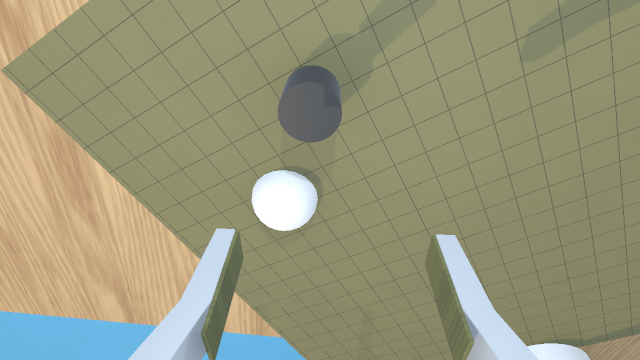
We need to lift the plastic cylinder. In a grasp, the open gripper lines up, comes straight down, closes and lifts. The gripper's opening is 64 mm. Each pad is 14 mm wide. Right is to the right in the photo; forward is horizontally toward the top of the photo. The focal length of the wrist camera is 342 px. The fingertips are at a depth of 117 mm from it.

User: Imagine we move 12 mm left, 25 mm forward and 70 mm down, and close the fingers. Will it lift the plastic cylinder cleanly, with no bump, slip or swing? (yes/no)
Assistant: yes

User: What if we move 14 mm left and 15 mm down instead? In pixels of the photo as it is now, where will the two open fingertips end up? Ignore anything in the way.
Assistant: (214, 215) and (382, 219)

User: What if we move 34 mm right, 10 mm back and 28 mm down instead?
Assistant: (338, 215) and (489, 219)
